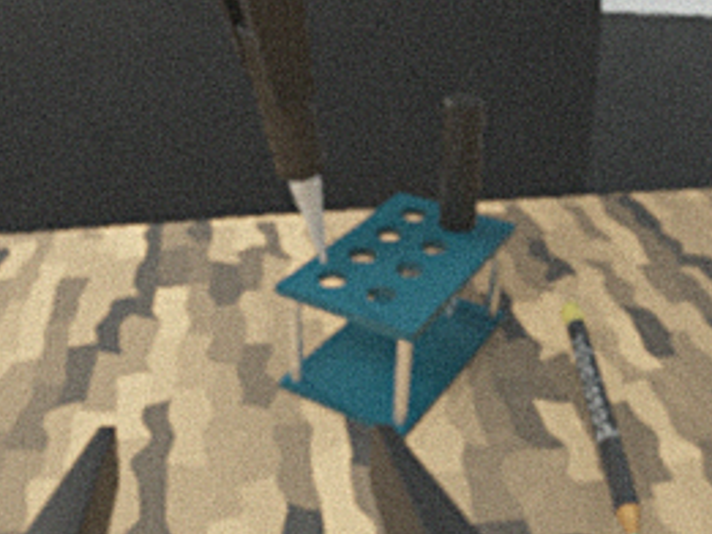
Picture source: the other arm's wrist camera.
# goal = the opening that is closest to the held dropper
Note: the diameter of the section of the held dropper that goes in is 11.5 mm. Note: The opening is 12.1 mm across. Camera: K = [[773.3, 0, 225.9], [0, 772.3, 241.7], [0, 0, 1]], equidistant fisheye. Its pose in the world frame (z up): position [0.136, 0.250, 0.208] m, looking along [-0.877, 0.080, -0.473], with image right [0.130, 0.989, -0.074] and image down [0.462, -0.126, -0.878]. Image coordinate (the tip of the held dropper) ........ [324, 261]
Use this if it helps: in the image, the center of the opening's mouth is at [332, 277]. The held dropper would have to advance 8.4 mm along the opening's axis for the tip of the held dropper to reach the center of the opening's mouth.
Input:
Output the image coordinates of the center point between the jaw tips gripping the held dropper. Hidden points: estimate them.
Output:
[280, 88]
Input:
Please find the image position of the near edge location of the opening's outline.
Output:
[332, 286]
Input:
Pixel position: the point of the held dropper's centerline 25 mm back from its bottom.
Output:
[313, 214]
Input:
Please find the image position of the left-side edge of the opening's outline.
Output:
[317, 278]
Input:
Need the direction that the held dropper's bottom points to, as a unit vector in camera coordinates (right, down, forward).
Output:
[0.25, 0.70, 0.68]
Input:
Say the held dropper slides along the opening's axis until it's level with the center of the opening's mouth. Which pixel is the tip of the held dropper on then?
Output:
[324, 280]
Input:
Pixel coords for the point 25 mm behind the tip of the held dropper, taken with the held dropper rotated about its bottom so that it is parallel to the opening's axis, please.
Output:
[323, 202]
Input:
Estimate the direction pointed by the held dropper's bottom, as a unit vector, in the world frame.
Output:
[-0.24, 0.21, -0.95]
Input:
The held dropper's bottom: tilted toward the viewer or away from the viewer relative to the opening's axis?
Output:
Away
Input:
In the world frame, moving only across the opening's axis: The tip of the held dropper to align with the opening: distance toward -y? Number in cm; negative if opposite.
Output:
-0.36
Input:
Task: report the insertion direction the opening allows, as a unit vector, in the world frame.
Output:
[0.00, 0.00, -1.00]
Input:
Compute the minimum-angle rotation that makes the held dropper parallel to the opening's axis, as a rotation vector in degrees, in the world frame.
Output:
[-12, -14, 0]
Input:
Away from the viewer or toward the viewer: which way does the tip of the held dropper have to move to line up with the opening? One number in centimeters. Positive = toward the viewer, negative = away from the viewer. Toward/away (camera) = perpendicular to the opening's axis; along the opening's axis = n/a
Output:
-0.17
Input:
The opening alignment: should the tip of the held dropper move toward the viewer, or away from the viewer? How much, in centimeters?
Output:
0.17 cm away
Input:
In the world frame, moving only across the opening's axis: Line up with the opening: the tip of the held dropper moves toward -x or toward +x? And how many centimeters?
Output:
0.08 cm -x
